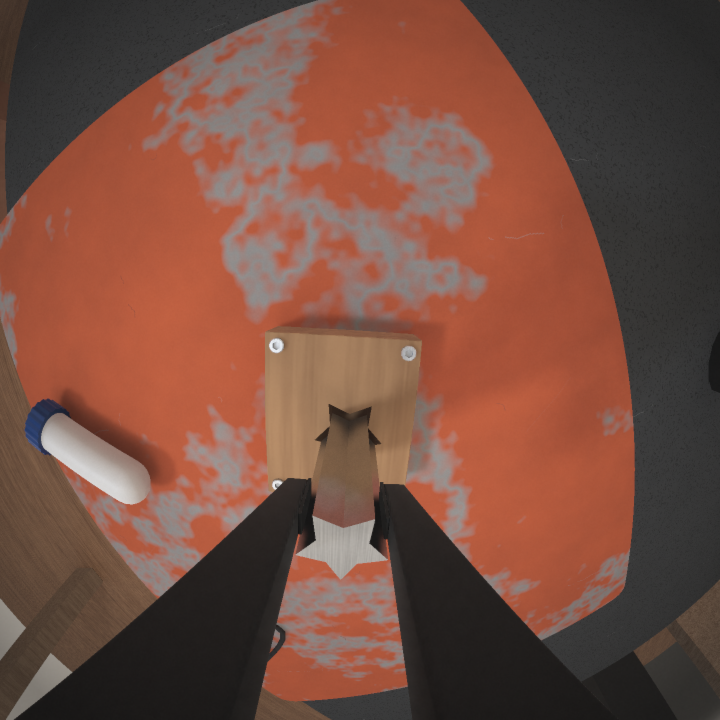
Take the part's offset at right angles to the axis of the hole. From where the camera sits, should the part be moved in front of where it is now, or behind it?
in front
